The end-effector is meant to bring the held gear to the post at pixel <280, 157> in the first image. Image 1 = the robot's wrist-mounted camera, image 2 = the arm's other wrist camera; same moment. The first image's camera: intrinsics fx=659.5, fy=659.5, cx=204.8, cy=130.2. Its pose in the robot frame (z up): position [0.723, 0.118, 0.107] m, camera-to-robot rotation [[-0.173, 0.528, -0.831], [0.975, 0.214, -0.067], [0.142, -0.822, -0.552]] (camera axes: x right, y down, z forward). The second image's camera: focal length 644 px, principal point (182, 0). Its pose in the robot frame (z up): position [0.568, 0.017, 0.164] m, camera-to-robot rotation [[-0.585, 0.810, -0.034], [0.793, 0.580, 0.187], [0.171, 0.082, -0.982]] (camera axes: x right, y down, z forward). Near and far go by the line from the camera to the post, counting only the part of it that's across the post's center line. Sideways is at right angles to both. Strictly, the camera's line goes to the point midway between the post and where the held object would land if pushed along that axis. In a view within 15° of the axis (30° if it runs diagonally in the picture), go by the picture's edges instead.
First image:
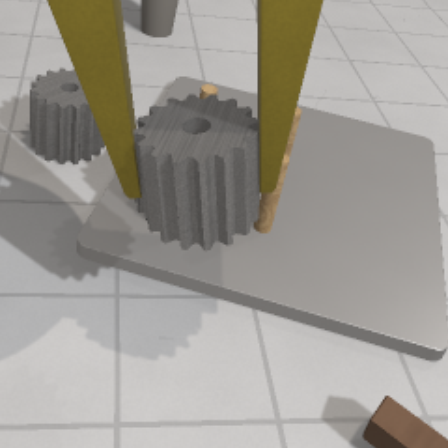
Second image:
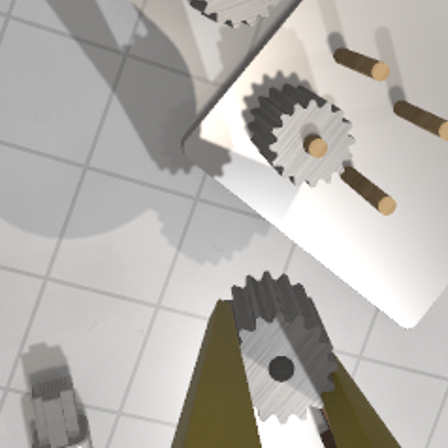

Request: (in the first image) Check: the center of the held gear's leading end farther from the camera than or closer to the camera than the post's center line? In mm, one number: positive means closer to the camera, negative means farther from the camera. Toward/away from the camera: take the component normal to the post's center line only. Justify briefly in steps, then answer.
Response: The first image: leading end at (202, 210), post at (280, 157)
The second image: leading end at (268, 319), post at (387, 206)
Let g be the gap along the axis, d the offset away from the first image's camera, and s the offset to the right in the first image
s ≈ -15.5 mm
In the first image it looks -15.1 mm out along the axis: 0.83 g + 0.56 d + 0.03 s = -15.1
In the second image it looks 41.2 mm across the axis (down is positive): -1.0 d - 0.05 s = 41.2
Solving: g = 9.6 mm, d = -40.4 mm
Answer: 40.4

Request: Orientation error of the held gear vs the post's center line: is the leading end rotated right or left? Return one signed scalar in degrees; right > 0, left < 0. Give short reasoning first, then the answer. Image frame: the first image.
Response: Leading end at (202, 210)
20 mm back along its center line: (196, 133)
If it were straight, that would be at (216, 133)
The difference has a component of 18.8 px left
At about 5.05 px/mm, that's 18.8 / 5.05 = 3.7 mm
Its tail end leans asin(3.7 / 20) = 11° that way, so its leading end points right
Answer: 11
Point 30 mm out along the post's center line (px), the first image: (305, 60)
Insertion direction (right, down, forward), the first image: [-0.14, 0.82, 0.55]
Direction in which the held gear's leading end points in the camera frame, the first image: [0.05, 0.83, 0.56]
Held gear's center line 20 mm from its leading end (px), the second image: (280, 364)
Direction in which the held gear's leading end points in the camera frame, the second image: [0.00, 0.00, 1.00]
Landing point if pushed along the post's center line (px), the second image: (256, 298)
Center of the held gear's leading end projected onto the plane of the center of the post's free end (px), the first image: (195, 243)
